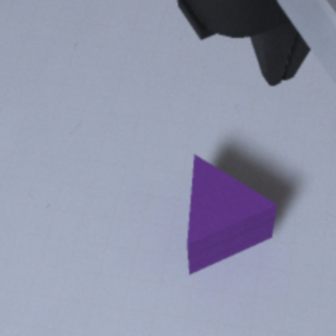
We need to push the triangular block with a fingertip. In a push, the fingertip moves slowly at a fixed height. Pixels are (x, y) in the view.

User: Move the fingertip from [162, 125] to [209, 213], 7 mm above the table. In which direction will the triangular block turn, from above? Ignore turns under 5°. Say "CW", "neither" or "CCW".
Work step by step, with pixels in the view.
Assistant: In the view, it goes mostly down.
The center of mass is at [219, 217]. Projected to the push's height, it's at [219, 228].
The push's line passes through the center of mass.
Pushing down, through the center of mass, slides it with almost no turn.
Answer: neither
